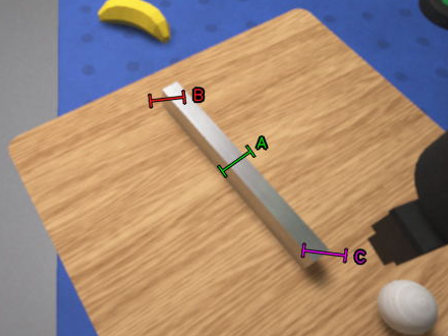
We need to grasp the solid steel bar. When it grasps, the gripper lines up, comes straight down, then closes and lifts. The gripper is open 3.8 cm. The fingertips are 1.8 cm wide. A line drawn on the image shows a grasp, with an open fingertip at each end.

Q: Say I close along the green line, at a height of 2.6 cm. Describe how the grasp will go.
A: It's held firmly, and lifts cleanly.
